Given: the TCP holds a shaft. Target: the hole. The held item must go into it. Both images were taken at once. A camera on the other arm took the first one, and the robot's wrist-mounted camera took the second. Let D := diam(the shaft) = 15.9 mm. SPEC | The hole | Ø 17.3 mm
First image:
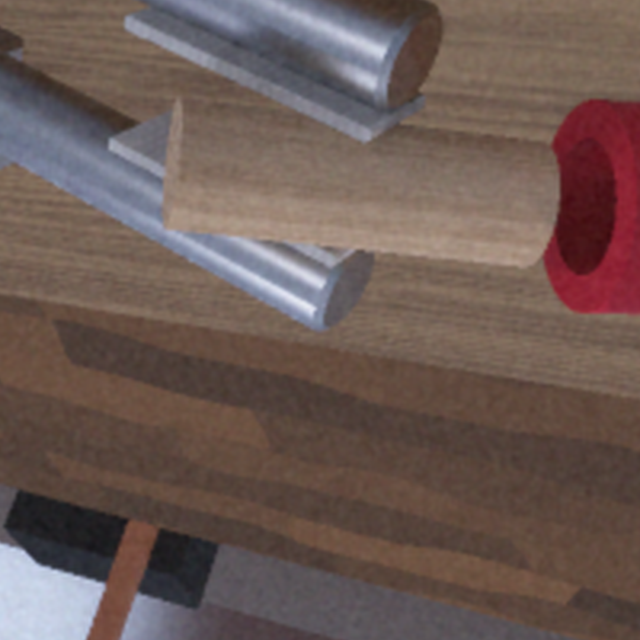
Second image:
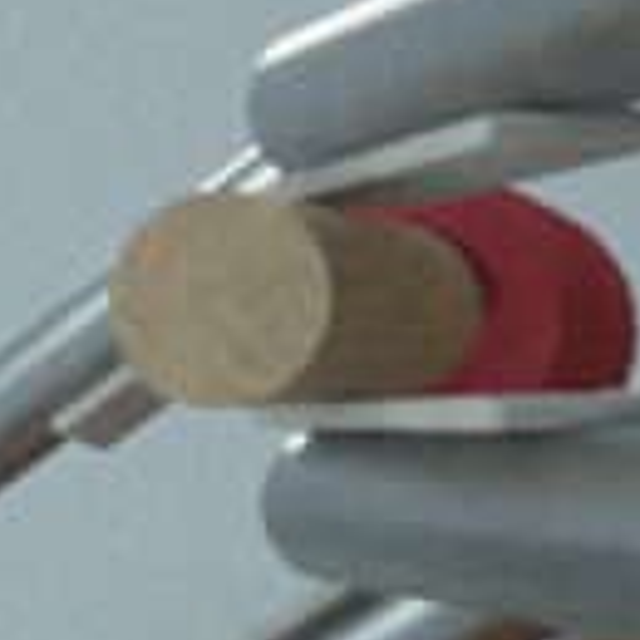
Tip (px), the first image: (531, 204)
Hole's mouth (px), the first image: (583, 207)
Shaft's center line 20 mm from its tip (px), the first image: (378, 187)
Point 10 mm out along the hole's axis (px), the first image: (508, 205)
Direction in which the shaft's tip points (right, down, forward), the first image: [0.98, 0.09, 0.16]
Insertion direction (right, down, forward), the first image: [0.99, 0.01, 0.15]
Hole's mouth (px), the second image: (402, 318)
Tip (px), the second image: (384, 312)
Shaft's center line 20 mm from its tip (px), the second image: (319, 307)
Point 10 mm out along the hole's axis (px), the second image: (369, 309)
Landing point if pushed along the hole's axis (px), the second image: (407, 318)
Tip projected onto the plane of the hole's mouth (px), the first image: (582, 205)
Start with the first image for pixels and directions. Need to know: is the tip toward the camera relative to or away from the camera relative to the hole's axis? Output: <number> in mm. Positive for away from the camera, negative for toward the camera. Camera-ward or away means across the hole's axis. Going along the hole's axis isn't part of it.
0.3
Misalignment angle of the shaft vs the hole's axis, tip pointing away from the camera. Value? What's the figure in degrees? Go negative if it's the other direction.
0
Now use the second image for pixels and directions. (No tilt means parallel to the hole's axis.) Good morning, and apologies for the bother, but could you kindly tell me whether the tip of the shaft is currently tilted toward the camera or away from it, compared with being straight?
Away
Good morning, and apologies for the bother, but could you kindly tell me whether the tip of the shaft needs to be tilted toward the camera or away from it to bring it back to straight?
Toward
